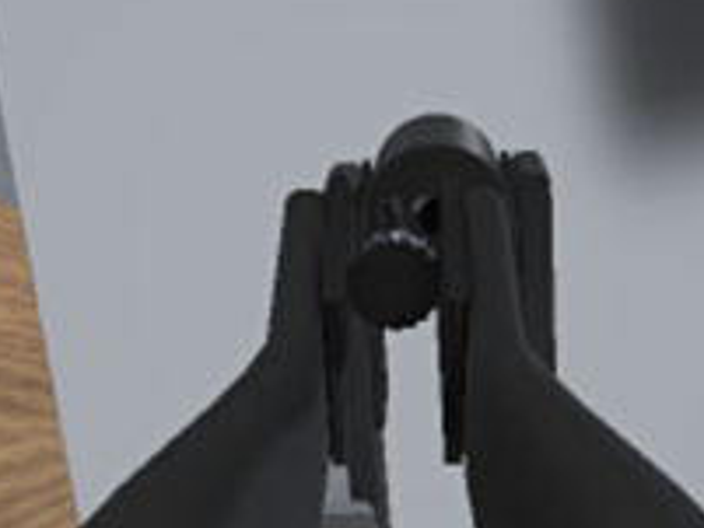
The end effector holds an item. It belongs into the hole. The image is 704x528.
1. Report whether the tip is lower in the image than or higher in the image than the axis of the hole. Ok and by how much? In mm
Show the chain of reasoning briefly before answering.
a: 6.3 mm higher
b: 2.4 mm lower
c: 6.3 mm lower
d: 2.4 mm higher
Tip at [393, 211], hole at [436, 218]
Gap along the axis ≈ 7.4 mm
Pushed straight in, it lands at [396, 195]
Its miss has a component of 22.5 px up in the image
Scale that way ≈ 9.53 px/mm
Offset = 22.5 / 9.53 = 2.4 mm
So: d
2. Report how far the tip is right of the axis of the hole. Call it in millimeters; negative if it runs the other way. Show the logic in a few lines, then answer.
Tip at [393, 211], hole at [436, 218]
Gap along the axis ≈ 7.4 mm
Pushed straight in, it lands at [396, 195]
Its miss has a component of 40.6 px left
Scale that way ≈ 9.76 px/mm
Offset = 40.6 / 9.76 = 4.2 mm
So: -4.2
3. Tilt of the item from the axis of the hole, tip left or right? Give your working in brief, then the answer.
Tip at [393, 211]
20 mm back along its center line: [394, 265]
If it were straight, that would be at [385, 265]
The difference has a component of 9.0 px right
At about 12.74 px/mm, that's 9.0 / 12.74 = 0.7 mm
Its tail end leans asin(0.7 / 20) = 2° that way, so its tip points left
So: Left
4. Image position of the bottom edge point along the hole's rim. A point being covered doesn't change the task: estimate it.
[436, 237]
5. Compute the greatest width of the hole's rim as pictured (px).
40 px
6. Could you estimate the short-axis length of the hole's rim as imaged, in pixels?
38 px
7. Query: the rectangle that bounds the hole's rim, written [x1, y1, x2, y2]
[417, 199, 456, 237]
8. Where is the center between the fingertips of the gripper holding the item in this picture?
[394, 256]
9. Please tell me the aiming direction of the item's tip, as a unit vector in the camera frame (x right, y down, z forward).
[0.02, -0.25, 0.97]
